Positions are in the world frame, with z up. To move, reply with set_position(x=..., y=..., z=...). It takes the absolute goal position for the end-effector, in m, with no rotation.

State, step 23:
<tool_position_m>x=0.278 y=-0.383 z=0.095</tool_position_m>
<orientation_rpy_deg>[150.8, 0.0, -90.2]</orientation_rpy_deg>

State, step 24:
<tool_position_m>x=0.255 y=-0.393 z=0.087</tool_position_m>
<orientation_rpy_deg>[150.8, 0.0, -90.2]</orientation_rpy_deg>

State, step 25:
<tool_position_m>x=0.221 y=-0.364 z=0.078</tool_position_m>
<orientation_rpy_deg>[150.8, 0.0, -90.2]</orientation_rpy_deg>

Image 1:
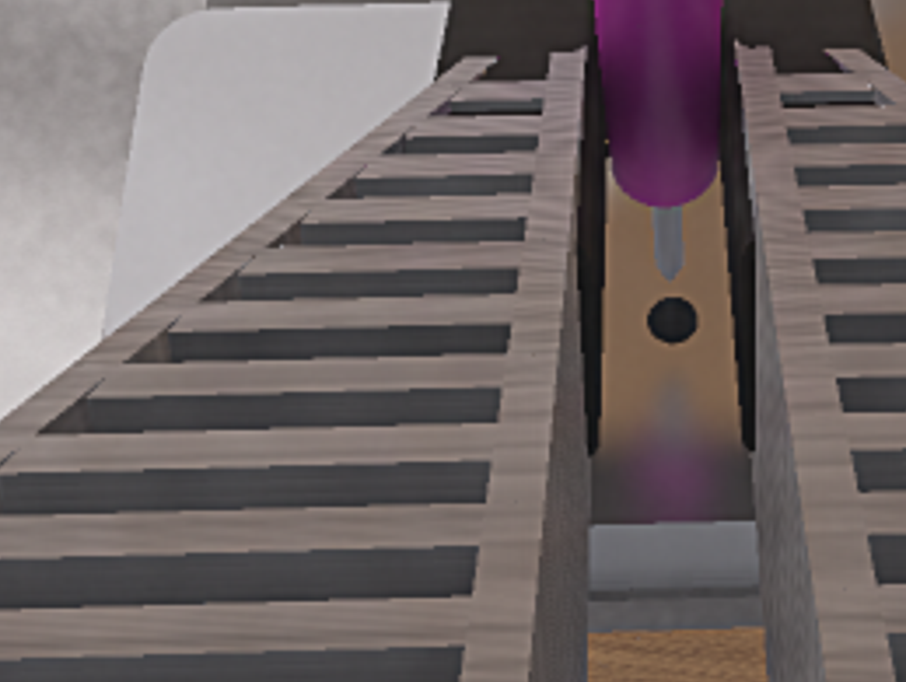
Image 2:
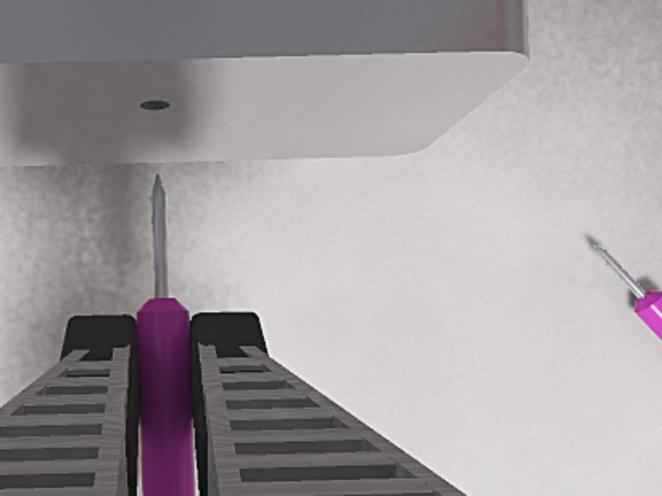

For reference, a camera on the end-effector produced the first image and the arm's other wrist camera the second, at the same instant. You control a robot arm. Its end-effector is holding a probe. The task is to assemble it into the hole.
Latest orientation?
[150.8, 0.0, -90.2]

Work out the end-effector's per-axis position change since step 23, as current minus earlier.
x=-0.057 y=0.019 z=-0.017
